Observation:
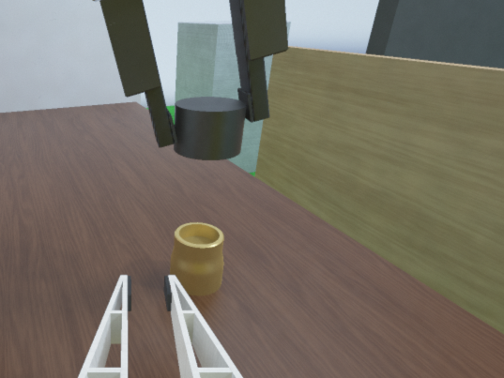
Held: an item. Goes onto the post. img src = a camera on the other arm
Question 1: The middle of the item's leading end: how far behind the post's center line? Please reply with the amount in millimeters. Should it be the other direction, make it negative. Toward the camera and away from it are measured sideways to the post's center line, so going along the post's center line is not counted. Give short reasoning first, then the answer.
Lower end at (206, 149), post at (199, 233)
Gap along the axis ≈ 64.2 mm
Pushed straight on, it lands at (199, 239)
Its miss has a component of 5.8 px toward the viewer
Scale that way ≈ 0.74 px/mm
Offset = 5.8 / 0.74 = 7.8 mm
Answer: -7.8
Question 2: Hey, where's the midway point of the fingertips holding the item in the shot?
(210, 128)
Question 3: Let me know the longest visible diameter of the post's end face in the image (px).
48
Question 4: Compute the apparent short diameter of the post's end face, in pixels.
24
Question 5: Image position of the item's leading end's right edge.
(240, 150)
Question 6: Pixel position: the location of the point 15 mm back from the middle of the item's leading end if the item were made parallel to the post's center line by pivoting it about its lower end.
(208, 124)
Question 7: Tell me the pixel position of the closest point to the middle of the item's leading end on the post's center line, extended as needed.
(206, 145)
